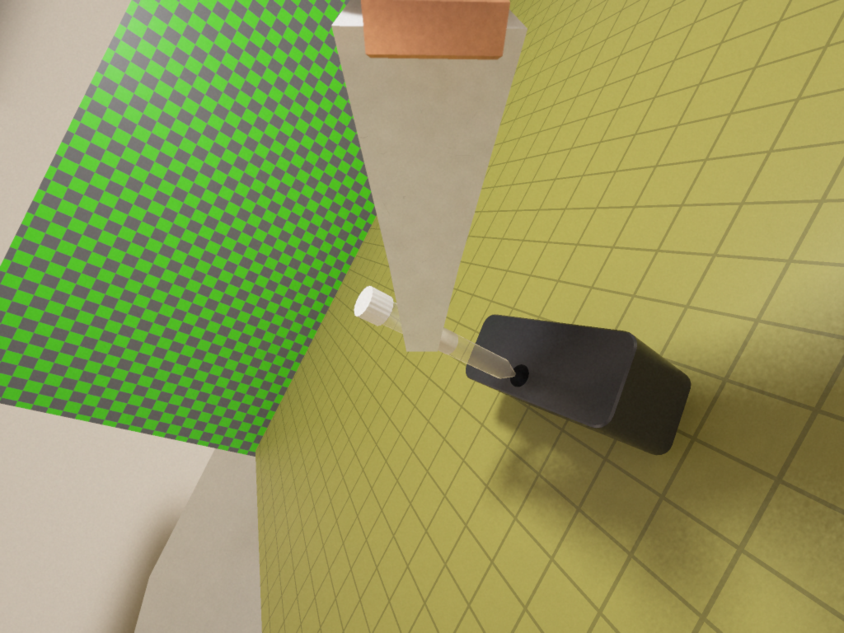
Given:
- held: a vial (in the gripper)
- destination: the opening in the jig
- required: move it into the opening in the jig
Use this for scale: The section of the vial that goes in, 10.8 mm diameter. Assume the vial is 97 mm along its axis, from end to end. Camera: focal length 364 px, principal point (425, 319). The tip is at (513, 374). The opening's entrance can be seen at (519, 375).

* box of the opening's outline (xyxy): [510, 364, 528, 387]
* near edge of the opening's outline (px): (527, 379)
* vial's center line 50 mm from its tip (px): (447, 342)
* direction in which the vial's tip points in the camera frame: [0.76, 0.39, 0.53]
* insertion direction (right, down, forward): [0.78, 0.39, 0.49]
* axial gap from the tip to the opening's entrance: 3.2 mm
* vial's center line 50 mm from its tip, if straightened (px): (444, 340)
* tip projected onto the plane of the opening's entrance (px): (517, 376)
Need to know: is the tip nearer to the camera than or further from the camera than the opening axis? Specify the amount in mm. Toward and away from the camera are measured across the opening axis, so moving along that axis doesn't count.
further, 1.1 mm
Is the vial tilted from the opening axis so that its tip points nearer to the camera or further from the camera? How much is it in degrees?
further, 3 deg
